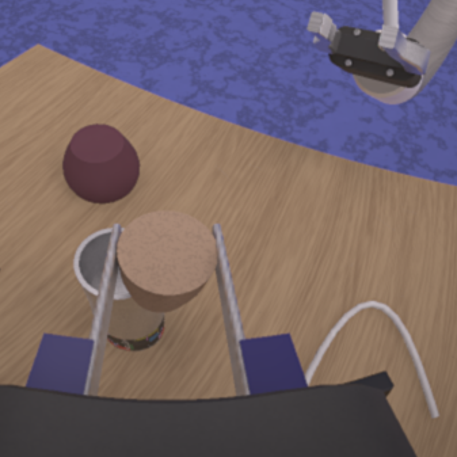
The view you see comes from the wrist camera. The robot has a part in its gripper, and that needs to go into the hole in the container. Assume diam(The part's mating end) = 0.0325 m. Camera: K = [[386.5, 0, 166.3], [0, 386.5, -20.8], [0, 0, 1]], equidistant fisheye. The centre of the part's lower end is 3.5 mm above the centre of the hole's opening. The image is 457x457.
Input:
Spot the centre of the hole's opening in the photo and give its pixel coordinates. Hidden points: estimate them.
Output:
(116, 262)

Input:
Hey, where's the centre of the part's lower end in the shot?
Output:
(160, 285)

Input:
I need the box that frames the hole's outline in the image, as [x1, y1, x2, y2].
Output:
[78, 231, 154, 294]

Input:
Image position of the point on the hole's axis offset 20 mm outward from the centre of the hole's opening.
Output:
(111, 242)

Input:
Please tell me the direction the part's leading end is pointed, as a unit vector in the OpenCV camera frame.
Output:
[-0.09, 0.91, 0.40]

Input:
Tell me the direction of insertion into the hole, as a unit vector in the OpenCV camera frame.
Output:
[0.00, 0.92, 0.40]

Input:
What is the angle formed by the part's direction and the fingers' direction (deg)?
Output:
66°

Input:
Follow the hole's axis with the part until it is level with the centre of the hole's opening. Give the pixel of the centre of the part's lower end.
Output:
(160, 288)

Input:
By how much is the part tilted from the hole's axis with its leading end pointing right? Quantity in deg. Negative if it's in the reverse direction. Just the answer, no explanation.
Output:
-5

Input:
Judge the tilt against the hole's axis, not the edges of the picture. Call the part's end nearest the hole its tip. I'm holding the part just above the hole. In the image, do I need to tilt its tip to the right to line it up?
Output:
Yes

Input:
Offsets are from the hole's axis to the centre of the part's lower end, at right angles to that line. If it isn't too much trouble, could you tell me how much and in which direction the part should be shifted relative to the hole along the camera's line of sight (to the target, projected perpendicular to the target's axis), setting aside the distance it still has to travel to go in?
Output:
16 mm away from the camera

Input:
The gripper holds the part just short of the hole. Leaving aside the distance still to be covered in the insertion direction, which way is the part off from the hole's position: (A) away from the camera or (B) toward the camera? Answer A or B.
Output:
B
